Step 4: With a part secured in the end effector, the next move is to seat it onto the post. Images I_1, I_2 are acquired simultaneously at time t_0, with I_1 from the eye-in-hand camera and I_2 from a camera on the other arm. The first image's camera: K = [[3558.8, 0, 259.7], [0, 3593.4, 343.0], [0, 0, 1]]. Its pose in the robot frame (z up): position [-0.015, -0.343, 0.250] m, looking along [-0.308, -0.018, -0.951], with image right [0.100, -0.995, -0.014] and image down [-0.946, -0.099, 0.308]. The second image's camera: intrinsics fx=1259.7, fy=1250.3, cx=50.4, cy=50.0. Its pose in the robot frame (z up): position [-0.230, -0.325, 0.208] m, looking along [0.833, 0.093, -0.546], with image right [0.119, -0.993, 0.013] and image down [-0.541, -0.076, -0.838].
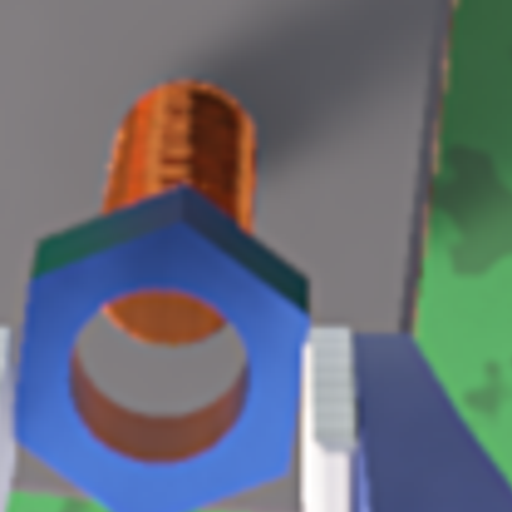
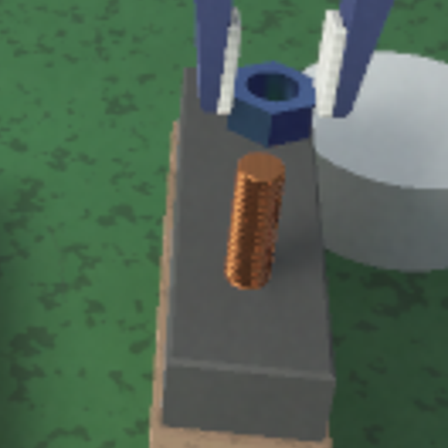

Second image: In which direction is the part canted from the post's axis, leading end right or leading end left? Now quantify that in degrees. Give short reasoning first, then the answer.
Leading end at (267, 121)
10 mm back along its center line: (275, 69)
If it were straight, that would be at (274, 69)
The difference has a component of 0.9 px right
At about 6.6 px/mm, that's 0.9 / 6.6 = 0.1 mm
Its back end leans asin(0.1 / 10) = 1° that way, so its leading end points left
So: 1 deg left
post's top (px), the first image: (170, 274)
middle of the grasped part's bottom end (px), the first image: (163, 332)
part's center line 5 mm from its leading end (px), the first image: (160, 365)
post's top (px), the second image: (261, 165)
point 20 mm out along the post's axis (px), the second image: (275, 64)
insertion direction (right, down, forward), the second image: [-0.01, 0.84, 0.55]
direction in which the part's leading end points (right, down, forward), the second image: [-0.03, 0.84, 0.54]
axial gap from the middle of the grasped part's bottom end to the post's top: 9.1 mm
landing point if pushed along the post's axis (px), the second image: (261, 166)
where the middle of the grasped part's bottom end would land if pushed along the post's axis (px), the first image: (170, 275)
